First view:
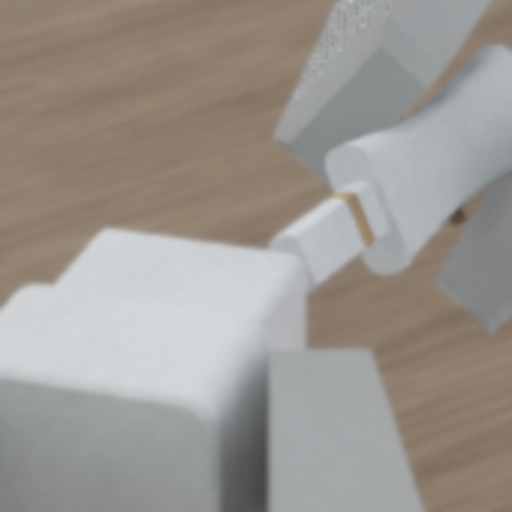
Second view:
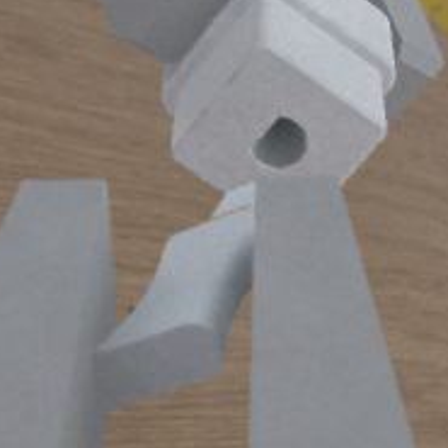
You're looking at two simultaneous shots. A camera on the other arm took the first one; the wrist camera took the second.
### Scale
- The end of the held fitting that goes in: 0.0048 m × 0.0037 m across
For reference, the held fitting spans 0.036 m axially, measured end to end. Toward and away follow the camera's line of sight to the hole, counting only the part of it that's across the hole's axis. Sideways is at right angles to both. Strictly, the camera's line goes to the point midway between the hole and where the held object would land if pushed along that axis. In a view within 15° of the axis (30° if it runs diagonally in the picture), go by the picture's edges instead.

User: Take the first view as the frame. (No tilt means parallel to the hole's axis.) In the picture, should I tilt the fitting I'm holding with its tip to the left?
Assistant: No
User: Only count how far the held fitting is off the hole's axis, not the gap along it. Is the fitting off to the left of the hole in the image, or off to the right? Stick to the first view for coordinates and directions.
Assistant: It's off to the right.
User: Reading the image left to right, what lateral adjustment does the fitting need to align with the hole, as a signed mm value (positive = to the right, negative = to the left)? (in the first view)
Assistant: -2 mm
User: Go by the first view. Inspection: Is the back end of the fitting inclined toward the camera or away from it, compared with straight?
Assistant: The back end is inclined 7.5° toward the camera.
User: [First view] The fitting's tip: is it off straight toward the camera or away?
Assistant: Away, by 7.5°.
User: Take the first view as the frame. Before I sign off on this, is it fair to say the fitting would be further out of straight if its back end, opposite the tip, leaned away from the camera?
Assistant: No
